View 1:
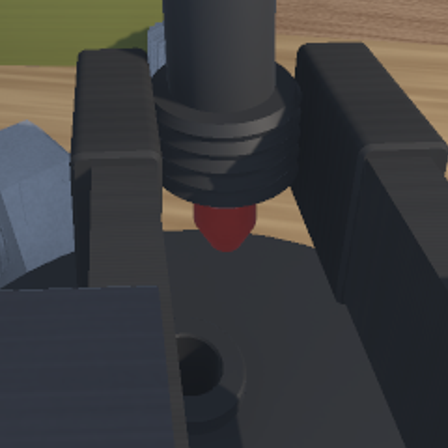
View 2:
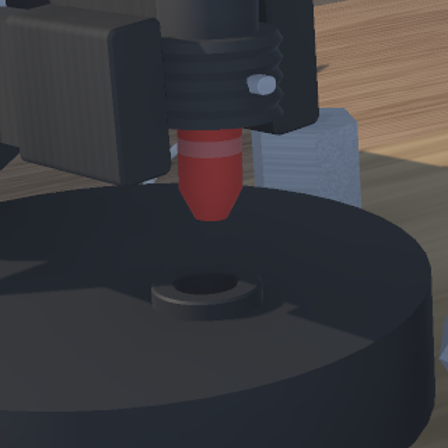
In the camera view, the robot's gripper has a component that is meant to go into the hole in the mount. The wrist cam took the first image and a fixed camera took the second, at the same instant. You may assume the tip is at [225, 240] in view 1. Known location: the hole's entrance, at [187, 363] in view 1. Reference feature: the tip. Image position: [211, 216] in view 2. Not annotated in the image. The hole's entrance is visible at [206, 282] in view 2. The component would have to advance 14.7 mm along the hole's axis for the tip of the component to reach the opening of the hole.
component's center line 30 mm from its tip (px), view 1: [220, 69]
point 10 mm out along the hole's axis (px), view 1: [189, 315]
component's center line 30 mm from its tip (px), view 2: [207, 16]
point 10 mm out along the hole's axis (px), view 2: [201, 222]
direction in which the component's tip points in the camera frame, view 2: [0.07, 0.96, 0.26]
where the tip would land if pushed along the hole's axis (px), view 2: [218, 308]
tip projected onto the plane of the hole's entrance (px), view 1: [221, 309]
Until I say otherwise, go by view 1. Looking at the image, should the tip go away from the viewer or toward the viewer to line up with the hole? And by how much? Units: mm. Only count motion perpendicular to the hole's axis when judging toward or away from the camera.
toward, 11 mm
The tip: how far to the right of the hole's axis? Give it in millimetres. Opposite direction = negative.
5
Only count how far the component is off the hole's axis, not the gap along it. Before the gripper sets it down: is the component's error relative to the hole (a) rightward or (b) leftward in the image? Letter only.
a
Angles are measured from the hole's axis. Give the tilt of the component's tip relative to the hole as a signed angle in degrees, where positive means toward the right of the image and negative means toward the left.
+4°
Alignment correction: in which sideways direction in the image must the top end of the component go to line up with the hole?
Right
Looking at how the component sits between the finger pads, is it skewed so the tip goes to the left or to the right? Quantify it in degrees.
right, 4°
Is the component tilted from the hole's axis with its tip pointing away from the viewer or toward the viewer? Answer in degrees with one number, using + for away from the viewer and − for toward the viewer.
1
